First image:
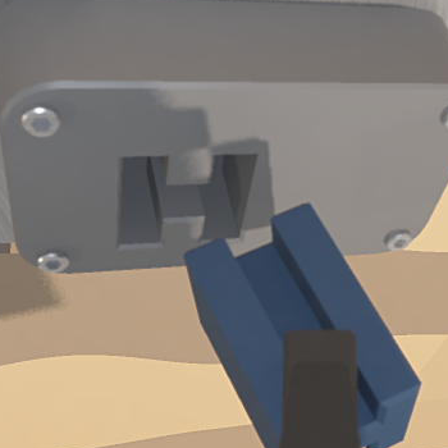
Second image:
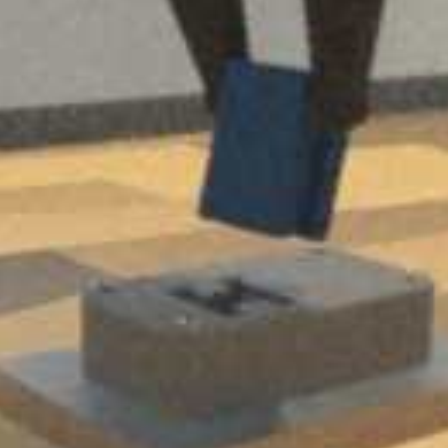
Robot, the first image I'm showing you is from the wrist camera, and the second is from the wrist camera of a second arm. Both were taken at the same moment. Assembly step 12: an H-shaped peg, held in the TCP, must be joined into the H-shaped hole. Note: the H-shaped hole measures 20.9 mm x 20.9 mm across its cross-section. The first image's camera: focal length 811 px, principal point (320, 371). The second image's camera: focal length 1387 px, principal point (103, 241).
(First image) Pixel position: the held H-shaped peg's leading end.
(249, 261)
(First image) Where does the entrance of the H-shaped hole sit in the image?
(186, 204)
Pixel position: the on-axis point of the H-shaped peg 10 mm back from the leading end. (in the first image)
(277, 311)
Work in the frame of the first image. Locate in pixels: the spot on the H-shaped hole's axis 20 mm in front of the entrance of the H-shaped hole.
(209, 305)
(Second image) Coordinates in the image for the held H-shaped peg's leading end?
(261, 230)
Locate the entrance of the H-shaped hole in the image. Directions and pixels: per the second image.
(235, 295)
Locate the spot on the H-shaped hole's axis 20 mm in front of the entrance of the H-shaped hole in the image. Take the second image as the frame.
(238, 203)
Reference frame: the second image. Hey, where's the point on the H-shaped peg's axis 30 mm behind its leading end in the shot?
(290, 91)
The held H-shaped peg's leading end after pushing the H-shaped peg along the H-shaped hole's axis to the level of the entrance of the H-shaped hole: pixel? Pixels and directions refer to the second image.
(259, 289)
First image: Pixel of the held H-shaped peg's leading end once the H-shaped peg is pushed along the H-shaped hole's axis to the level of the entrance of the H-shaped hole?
(233, 198)
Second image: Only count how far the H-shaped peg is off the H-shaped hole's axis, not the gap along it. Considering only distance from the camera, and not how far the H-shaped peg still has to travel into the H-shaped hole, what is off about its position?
It is too far from the camera
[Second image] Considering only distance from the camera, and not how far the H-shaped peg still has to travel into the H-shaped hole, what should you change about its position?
Move it closer to the camera
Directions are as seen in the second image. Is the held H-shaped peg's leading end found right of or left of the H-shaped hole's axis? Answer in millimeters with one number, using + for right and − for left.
5.1
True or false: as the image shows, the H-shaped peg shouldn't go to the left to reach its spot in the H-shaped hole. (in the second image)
False
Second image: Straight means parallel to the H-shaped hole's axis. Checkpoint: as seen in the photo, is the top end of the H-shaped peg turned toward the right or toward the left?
right
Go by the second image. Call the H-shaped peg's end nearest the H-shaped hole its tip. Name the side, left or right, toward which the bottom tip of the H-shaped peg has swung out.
left
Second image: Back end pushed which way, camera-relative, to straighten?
Toward the camera.
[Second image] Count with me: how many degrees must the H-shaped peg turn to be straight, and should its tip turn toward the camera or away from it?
9 degrees, away from the camera.
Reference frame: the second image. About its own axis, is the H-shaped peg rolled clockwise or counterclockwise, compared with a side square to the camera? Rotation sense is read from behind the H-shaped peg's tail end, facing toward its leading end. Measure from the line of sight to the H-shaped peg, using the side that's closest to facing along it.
Clockwise
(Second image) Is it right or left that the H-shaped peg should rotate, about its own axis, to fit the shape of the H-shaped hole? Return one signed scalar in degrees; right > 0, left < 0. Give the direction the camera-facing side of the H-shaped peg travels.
-13
